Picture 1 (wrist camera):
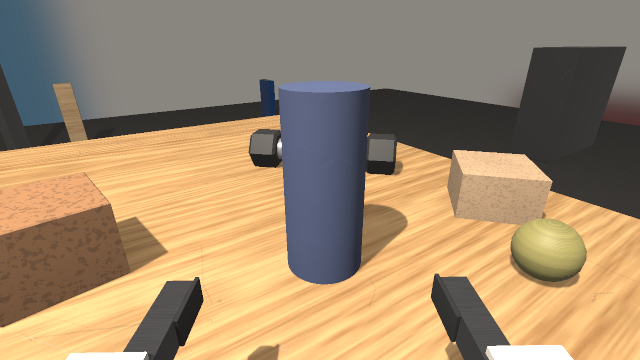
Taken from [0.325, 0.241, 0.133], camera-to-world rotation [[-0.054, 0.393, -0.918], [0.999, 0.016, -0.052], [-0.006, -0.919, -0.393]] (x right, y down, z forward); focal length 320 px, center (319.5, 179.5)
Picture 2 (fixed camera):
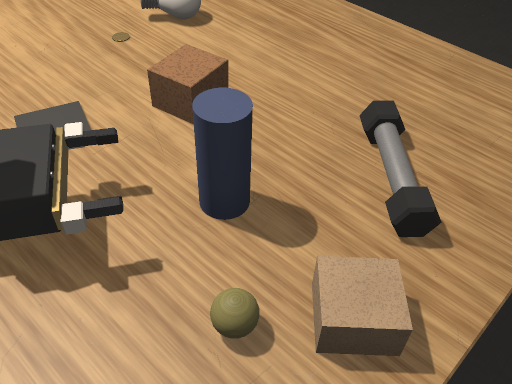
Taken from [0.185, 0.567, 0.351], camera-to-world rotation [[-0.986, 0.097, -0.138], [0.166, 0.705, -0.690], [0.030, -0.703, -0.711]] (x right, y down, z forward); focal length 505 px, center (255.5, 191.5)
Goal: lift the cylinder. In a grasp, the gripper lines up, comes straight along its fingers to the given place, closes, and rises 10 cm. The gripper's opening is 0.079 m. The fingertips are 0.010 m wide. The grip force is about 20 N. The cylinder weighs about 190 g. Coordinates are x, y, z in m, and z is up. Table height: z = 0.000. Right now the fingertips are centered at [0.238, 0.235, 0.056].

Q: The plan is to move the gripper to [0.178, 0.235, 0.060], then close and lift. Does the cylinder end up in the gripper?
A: No

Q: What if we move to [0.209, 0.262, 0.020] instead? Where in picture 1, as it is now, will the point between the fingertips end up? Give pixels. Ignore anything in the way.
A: [380, 305]

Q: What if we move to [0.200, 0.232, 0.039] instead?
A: [316, 258]

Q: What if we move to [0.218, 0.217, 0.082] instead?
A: [270, 191]

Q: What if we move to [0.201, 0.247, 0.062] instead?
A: [349, 217]

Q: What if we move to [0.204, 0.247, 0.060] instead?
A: [348, 225]

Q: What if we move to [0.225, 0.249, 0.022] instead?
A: [353, 328]

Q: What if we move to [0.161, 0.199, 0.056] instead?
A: [263, 189]
